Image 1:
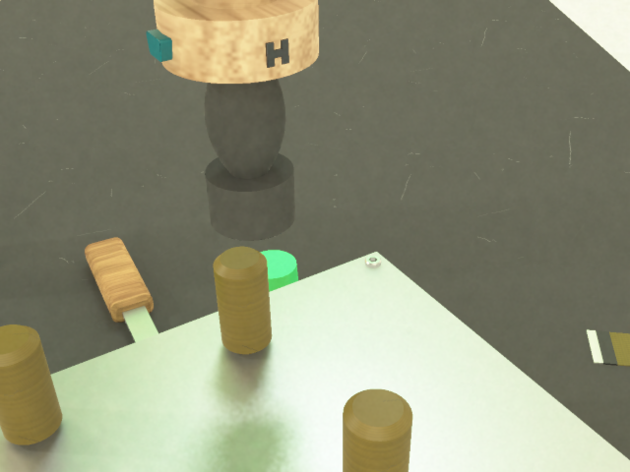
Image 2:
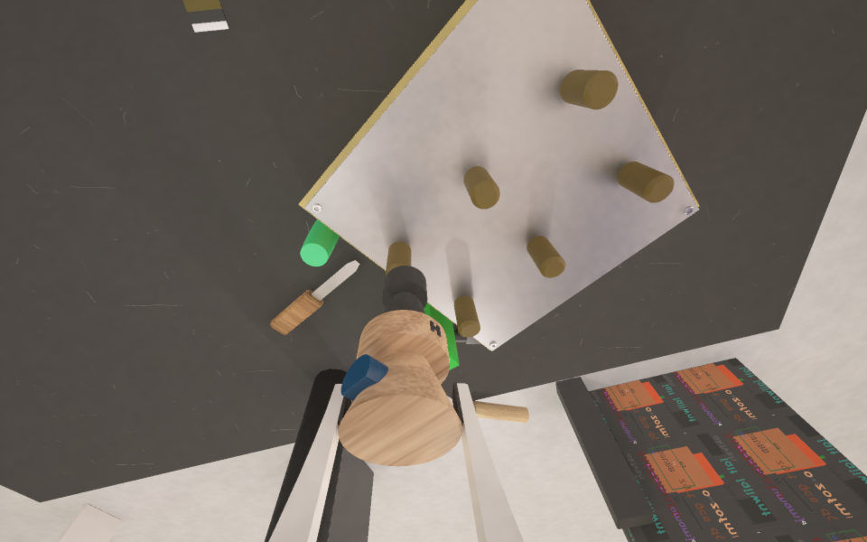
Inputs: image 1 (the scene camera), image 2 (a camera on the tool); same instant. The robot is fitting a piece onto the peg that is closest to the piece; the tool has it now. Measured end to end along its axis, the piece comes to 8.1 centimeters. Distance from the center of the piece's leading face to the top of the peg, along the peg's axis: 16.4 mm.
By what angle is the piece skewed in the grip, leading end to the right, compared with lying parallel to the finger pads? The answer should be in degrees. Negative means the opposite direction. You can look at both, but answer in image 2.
0
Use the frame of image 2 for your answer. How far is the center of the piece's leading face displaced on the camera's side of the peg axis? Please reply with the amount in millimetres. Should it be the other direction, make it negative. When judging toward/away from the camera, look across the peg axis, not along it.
6.7
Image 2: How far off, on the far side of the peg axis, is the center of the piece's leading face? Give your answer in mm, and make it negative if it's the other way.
-6.7
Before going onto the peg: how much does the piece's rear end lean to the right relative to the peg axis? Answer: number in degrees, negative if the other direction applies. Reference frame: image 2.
0
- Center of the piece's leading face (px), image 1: (253, 217)
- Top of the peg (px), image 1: (239, 257)
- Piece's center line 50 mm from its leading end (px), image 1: (238, 22)
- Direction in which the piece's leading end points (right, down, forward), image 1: [0.02, 0.83, 0.55]
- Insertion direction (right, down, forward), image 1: [0.02, 0.83, 0.55]
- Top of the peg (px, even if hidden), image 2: (398, 276)
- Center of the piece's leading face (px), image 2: (405, 283)
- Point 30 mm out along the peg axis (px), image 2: (396, 309)
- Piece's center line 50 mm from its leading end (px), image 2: (403, 356)
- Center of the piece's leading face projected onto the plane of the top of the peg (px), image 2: (405, 266)
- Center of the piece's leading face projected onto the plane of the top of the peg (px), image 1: (257, 270)
